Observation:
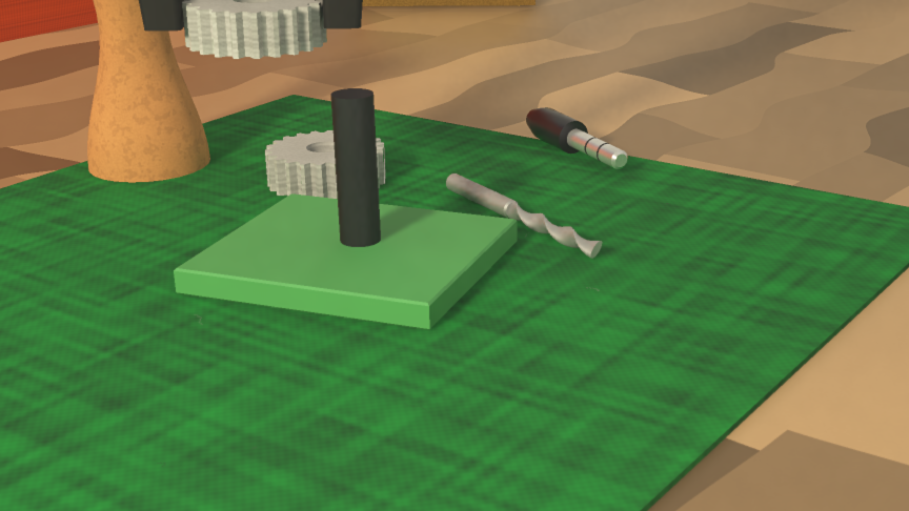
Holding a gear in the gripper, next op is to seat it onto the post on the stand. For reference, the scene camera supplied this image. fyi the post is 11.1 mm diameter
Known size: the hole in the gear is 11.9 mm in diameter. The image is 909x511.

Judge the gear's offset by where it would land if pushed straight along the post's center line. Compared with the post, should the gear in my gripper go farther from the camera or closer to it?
It should go closer to the camera.

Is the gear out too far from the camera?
Yes

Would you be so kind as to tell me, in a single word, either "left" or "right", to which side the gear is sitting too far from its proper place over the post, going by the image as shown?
left

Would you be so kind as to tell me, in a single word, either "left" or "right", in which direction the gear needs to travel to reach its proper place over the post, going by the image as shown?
right

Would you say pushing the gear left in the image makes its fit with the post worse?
Yes
